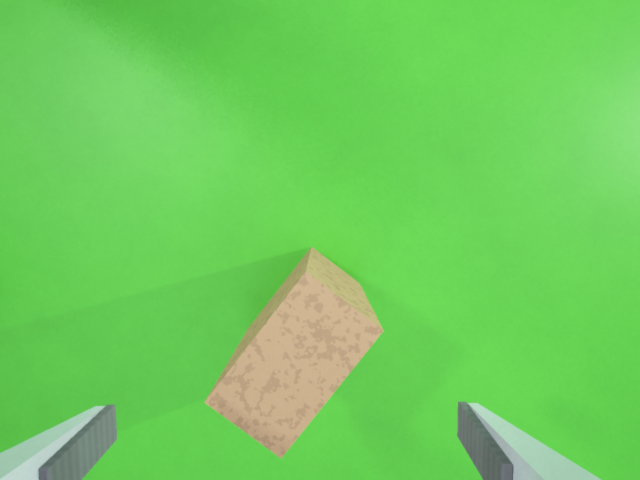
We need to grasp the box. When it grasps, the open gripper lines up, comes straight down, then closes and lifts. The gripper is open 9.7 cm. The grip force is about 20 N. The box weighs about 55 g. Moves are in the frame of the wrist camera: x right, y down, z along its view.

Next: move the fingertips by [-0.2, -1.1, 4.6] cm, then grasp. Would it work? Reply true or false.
true

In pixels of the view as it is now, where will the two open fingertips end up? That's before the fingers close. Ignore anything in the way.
[170, 341] and [414, 339]

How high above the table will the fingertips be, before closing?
8.5 cm
